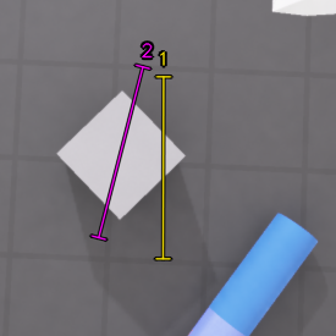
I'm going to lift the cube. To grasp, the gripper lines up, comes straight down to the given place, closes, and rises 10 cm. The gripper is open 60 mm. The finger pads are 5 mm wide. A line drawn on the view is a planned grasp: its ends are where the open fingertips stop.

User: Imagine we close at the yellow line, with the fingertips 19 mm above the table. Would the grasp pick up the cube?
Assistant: No.
